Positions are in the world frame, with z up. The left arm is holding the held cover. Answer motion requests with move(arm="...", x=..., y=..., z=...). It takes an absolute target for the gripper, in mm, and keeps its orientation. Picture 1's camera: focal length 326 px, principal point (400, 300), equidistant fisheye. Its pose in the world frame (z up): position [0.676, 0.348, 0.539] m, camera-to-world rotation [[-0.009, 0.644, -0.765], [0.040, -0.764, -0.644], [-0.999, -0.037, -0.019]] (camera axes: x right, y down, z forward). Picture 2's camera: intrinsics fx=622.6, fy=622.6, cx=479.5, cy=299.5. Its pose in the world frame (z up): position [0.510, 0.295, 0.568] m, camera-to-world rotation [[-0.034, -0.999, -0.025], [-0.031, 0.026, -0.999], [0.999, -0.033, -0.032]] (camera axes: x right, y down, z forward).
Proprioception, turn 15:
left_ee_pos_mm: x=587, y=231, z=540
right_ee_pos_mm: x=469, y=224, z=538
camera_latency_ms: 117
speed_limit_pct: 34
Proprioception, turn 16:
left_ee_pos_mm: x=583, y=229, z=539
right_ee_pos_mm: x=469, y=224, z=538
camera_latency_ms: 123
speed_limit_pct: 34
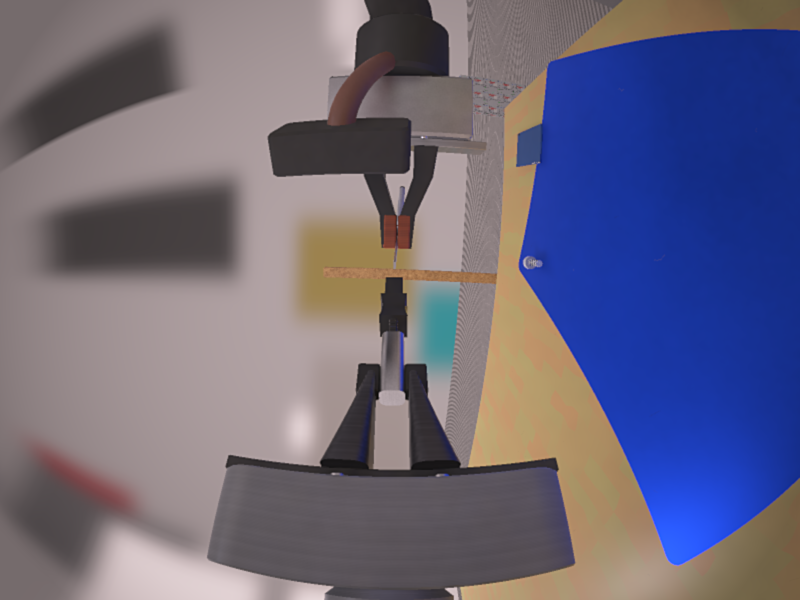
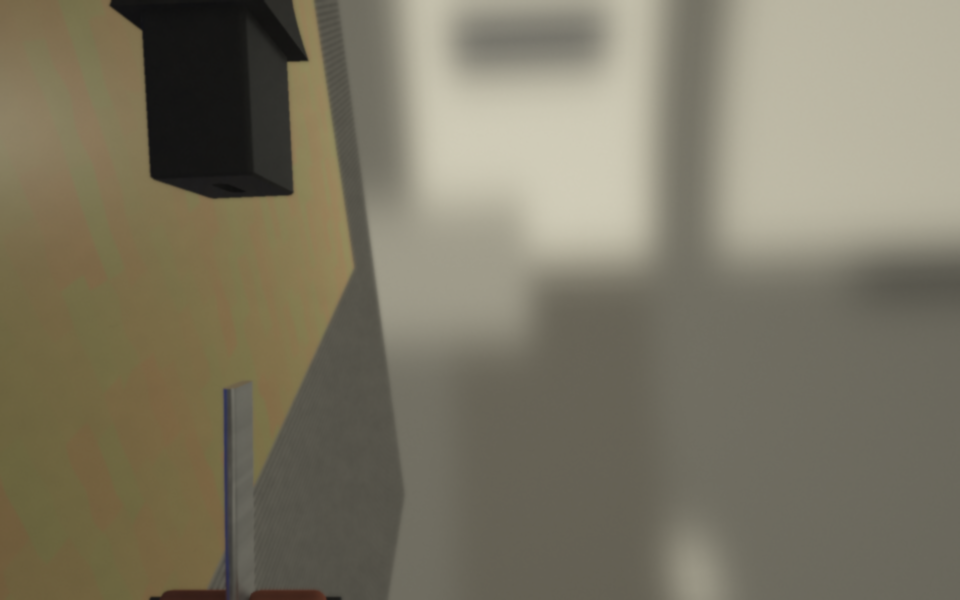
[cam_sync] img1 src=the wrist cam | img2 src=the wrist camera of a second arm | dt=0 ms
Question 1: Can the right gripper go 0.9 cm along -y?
move(arm="right", x=469, y=215, z=538)
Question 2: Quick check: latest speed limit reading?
34%
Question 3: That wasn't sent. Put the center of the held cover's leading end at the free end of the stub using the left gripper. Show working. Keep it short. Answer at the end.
Now at x=583, y=229, z=539
Move by x=-21, y=1, z=0
x: 583 - 21 = 562
y: 229 + 1 = 230
z: 539 + 0 = 539
So: move(arm="left", x=562, y=230, z=539)
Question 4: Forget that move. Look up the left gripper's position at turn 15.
x=587, y=231, z=540
